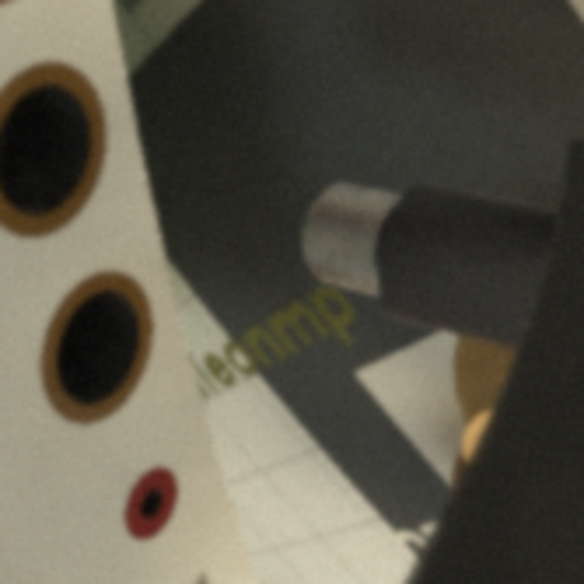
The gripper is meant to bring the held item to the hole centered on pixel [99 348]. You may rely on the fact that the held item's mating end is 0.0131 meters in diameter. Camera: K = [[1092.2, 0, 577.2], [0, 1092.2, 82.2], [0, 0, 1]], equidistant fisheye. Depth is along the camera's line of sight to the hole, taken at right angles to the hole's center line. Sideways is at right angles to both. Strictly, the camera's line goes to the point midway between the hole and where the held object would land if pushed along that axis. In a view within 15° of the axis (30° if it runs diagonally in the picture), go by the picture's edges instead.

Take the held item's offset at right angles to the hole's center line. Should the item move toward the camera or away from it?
toward

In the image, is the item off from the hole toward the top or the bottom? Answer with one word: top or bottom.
top

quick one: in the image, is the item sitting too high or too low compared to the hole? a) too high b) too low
a
